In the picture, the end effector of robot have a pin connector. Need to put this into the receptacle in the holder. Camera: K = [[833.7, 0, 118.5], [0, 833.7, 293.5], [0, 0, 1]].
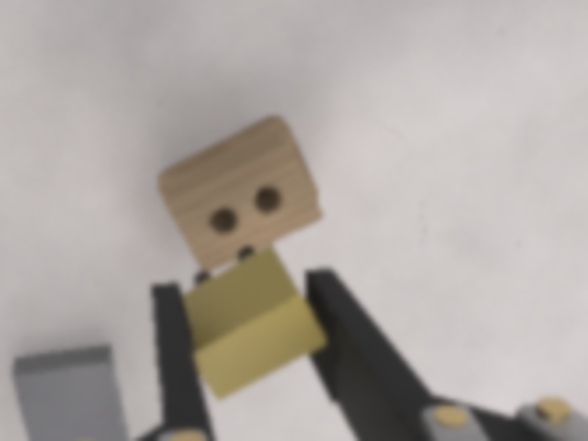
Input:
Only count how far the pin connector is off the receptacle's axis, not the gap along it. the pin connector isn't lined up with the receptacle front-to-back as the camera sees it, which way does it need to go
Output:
forward, toward the camera
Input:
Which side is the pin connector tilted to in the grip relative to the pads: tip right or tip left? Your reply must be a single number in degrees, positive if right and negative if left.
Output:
0
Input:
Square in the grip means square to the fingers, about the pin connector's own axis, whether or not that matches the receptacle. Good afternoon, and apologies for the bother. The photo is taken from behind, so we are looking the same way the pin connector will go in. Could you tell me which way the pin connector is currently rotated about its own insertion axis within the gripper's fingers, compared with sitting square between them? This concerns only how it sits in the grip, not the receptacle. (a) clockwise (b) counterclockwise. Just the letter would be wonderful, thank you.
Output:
b
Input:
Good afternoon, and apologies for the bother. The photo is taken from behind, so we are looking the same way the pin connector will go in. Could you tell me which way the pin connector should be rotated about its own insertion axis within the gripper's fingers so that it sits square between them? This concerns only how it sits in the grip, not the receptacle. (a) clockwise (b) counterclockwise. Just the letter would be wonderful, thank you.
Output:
a
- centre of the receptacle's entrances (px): [245, 211]
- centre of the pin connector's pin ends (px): [224, 266]
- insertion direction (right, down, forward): [0.01, -0.44, 0.90]
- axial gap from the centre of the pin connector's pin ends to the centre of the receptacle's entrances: 15.5 mm
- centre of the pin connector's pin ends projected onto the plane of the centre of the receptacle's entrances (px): [218, 242]
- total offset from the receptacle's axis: 10.6 mm
